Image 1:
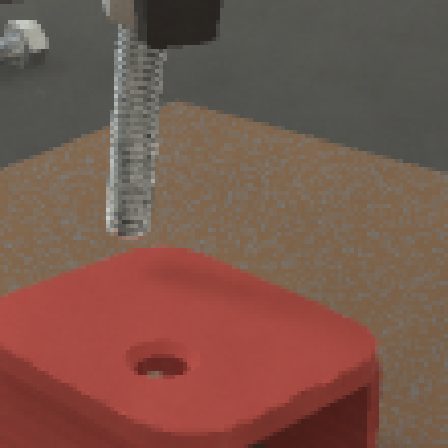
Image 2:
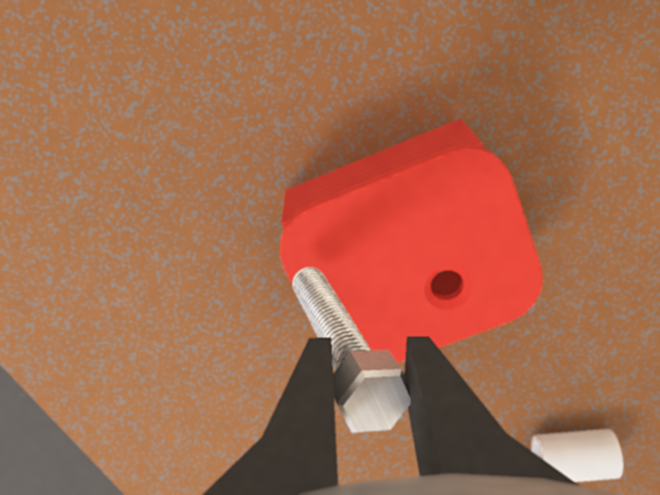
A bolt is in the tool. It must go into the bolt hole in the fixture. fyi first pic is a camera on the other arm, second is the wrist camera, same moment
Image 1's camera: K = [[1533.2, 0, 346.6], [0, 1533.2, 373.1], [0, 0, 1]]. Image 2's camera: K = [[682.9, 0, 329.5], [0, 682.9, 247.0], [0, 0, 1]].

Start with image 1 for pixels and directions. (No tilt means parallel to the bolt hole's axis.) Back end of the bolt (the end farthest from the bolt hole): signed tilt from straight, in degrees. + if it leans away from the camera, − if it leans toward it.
-14°
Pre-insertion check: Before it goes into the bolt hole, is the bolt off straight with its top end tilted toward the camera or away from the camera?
Its top end is tilted 14° toward the camera.
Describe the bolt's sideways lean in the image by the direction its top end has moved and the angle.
Right, 5°
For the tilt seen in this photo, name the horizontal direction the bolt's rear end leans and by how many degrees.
Right, 5°
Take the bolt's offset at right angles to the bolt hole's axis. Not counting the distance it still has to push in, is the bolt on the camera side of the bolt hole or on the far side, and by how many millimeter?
On the far side, 35.2 mm.
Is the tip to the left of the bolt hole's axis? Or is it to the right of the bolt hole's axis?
left
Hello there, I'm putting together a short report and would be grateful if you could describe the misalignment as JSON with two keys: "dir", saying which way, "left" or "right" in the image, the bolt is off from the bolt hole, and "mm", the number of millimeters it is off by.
{"dir": "left", "mm": 5.1}
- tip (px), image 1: [128, 226]
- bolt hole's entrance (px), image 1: [161, 358]
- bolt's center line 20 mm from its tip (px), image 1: [135, 130]
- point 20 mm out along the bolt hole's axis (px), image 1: [159, 243]
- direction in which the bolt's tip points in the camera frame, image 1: [-0.15, 0.74, 0.66]
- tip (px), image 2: [308, 281]
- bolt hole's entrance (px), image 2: [448, 288]
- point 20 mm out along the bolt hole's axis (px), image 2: [464, 328]
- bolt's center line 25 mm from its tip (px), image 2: [337, 332]
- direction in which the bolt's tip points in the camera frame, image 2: [-0.27, -0.37, 0.89]
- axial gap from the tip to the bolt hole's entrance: 7.7 mm
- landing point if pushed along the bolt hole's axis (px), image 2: [308, 267]
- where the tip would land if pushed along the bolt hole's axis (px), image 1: [129, 266]
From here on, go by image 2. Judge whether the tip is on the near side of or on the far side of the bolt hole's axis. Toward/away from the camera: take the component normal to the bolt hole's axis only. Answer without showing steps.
near side
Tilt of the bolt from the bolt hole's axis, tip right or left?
left
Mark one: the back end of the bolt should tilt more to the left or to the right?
left
